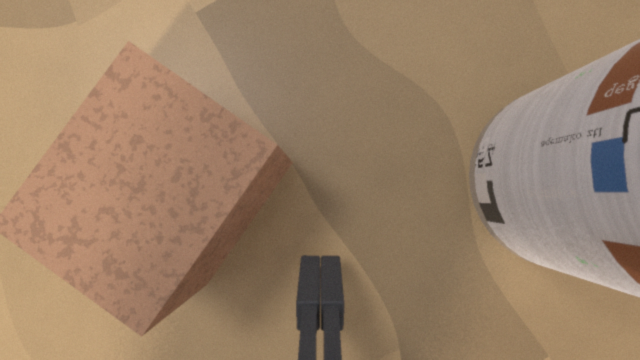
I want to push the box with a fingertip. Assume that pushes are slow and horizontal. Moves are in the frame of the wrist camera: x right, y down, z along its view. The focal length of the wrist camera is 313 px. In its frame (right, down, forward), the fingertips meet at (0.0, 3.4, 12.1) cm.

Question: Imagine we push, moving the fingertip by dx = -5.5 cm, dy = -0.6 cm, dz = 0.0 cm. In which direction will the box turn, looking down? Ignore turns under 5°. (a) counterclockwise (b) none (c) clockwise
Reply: c

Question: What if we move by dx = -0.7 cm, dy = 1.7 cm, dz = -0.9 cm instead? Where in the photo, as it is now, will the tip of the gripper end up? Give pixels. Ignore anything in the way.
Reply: (301, 322)
